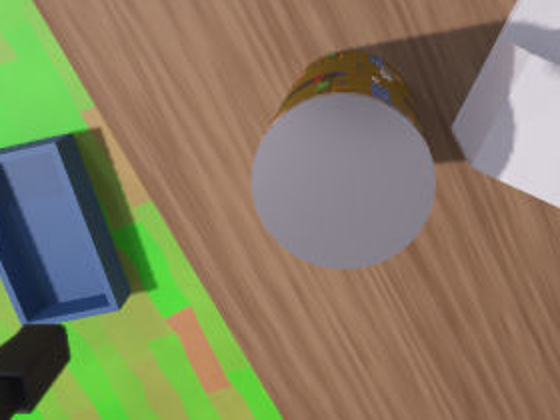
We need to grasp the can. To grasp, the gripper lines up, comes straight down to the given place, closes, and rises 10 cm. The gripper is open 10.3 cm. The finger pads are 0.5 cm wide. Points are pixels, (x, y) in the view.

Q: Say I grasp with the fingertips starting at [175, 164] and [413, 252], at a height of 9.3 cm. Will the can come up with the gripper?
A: No
